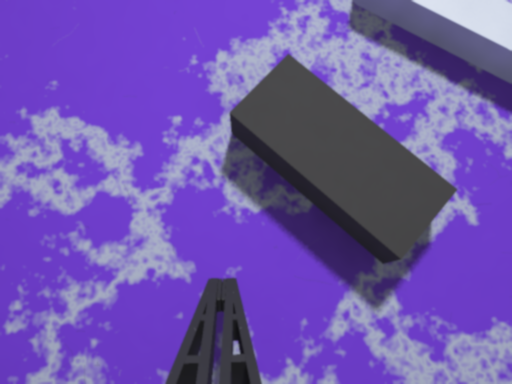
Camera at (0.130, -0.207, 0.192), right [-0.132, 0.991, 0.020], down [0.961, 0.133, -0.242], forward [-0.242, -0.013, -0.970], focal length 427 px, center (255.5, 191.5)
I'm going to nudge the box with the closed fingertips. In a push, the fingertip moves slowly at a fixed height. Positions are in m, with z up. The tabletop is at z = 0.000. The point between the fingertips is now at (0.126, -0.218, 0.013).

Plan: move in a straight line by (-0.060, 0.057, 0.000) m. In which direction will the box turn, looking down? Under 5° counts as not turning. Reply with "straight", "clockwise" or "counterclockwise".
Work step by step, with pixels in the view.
The push goes from (222, 284) to (370, 164).
In the view, it goes mostly right.
The center of mass is at (335, 159).
The push's line passes below the center of mass.
Pushing right, below the center of mass, turns it counterclockwise.
Answer: counterclockwise

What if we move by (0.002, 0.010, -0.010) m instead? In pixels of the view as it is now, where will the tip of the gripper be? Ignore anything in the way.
(246, 293)

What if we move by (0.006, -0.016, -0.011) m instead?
(184, 294)

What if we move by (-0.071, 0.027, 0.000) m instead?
(305, 132)

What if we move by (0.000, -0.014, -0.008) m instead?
(190, 280)
